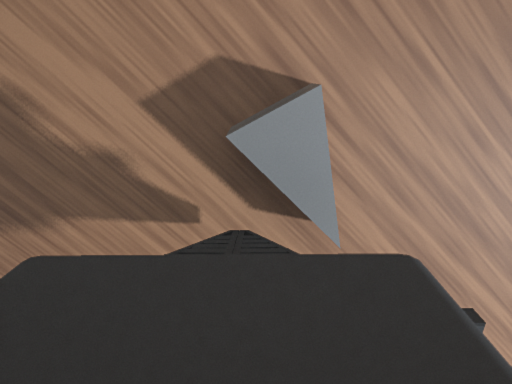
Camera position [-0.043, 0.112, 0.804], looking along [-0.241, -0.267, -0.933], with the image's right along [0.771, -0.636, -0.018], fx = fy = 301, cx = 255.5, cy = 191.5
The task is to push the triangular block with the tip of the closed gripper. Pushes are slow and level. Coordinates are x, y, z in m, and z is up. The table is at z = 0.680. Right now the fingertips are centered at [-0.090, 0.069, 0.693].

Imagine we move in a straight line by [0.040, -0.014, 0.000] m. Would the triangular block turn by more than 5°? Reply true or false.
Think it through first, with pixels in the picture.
The push goes from [239, 238] to [338, 207].
In the picture, it goes mostly right.
The center of mass is at [294, 155].
The push's line passes below the center of mass.
Pushing right, below the center of mass, turns it counterclockwise.
Answer: true
